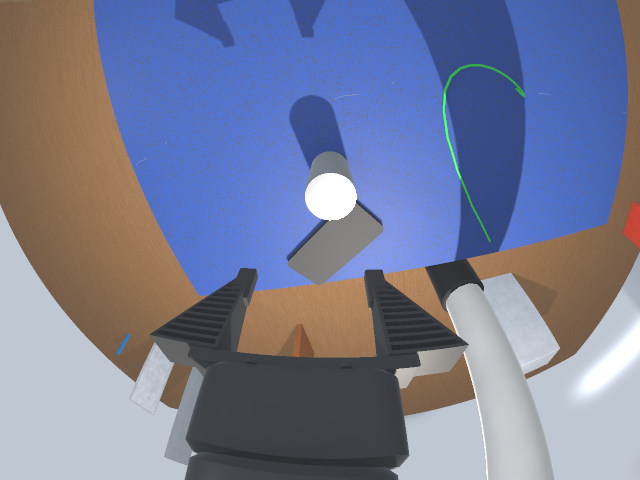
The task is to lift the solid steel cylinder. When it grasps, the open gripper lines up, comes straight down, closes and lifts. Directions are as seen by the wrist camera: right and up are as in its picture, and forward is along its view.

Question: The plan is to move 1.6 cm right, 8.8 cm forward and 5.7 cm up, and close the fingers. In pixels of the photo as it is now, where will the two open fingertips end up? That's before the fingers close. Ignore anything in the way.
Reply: [298, 199] and [364, 200]

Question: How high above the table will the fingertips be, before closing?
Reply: 9.3 cm

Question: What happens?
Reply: The fingers miss it, and close on air.
